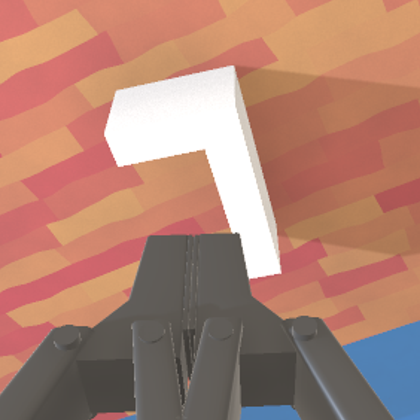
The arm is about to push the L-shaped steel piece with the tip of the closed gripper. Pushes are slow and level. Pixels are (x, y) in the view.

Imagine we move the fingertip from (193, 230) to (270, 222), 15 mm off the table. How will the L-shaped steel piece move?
It slides, and turns counterclockwise by about 30° (seen from above).

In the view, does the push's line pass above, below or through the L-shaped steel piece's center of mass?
Below it

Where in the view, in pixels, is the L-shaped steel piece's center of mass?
(219, 161)
